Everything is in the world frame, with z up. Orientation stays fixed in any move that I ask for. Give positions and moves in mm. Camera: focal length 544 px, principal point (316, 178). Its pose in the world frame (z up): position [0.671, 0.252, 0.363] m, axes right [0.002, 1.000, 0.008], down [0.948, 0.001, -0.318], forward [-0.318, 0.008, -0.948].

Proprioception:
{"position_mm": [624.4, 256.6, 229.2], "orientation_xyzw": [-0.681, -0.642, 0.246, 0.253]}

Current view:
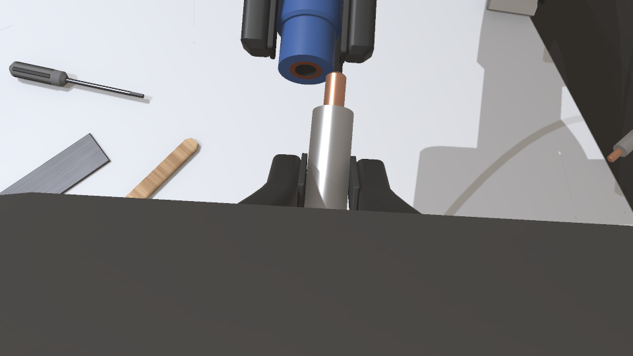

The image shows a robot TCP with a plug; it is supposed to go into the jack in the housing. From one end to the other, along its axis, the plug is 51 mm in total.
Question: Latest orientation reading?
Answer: [-0.681, -0.642, 0.246, 0.253]
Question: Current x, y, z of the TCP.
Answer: [624.4, 256.6, 229.2]
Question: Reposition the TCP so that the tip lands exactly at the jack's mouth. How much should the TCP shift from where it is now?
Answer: [-1.0, -8.2, 0.5]
